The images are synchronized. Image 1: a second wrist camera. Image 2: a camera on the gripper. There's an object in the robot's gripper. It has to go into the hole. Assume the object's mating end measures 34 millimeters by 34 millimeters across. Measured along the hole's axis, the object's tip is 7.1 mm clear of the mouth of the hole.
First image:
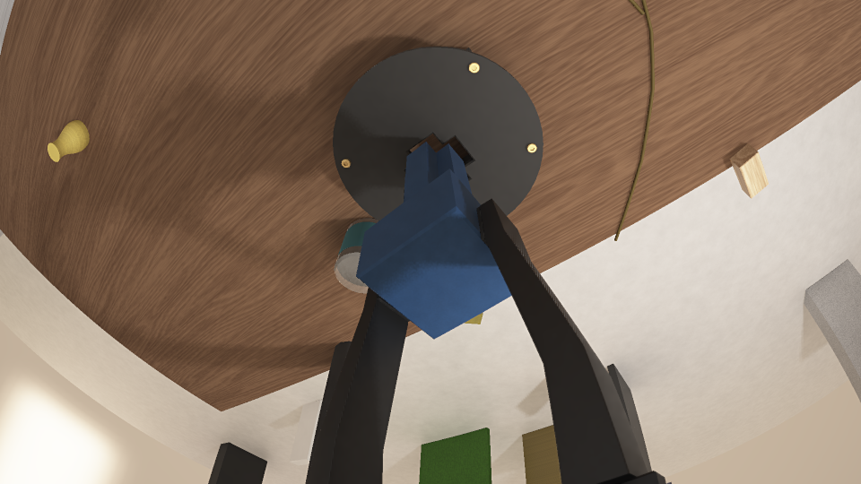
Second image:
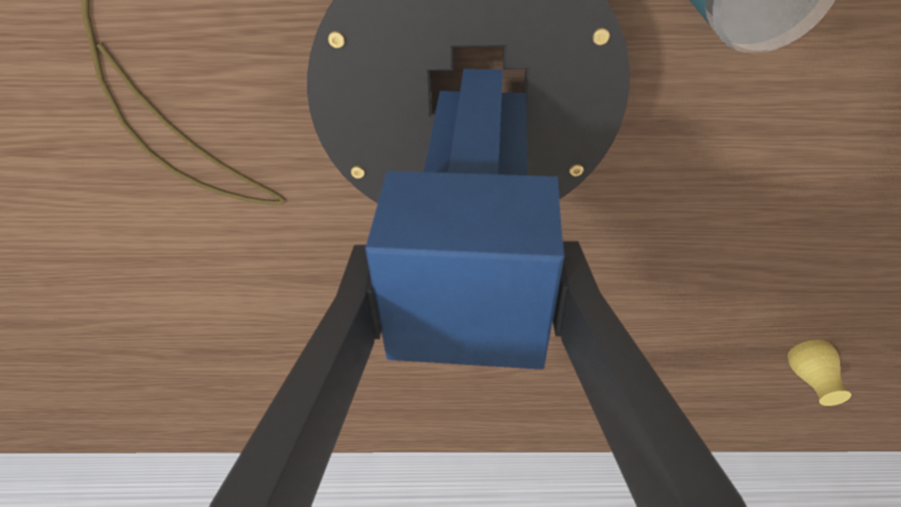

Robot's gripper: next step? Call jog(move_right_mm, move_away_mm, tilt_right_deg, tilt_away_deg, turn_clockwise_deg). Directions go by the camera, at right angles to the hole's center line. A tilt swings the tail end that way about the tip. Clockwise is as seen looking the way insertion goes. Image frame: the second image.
jog(-1.4, -3.0, 5, 0, 1)
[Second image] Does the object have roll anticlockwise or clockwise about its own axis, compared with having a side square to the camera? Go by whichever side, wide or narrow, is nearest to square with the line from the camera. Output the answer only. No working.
Anticlockwise
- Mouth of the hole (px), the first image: [439, 165]
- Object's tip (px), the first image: [434, 168]
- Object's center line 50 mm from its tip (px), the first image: [437, 209]
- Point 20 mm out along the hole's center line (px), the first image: [438, 180]
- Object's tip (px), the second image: [482, 108]
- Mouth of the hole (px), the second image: [477, 93]
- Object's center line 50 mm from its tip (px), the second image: [475, 185]
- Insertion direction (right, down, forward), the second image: [0.00, -0.71, 0.71]
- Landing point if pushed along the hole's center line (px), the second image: [481, 100]
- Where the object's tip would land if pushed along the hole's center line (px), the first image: [434, 163]
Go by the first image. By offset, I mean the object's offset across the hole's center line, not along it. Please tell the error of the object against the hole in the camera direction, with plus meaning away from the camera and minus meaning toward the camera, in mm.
-1.0 mm
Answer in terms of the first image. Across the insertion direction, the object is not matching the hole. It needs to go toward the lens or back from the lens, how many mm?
Back from the lens, 1.0 mm.
